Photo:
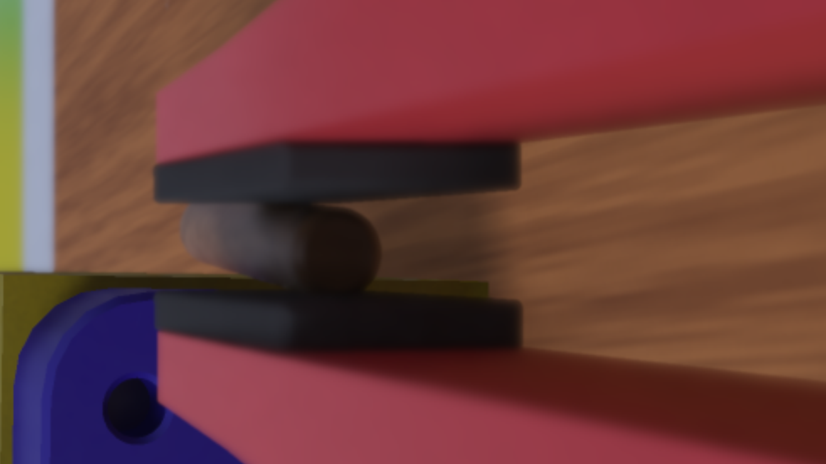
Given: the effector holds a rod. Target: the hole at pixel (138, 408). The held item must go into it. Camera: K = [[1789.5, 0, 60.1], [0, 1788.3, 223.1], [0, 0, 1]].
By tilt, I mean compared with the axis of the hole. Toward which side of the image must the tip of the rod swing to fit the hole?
Left

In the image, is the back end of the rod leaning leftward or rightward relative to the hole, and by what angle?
Leftward, 2°

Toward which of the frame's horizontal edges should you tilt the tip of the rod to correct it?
Toward the bottom edge

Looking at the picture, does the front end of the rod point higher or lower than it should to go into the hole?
higher

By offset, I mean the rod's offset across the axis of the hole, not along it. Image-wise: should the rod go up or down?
Down

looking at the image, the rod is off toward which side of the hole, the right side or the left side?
the left side

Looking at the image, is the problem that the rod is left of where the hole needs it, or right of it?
It's left of it.

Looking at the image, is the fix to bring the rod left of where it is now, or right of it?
The fix is to bring it right.
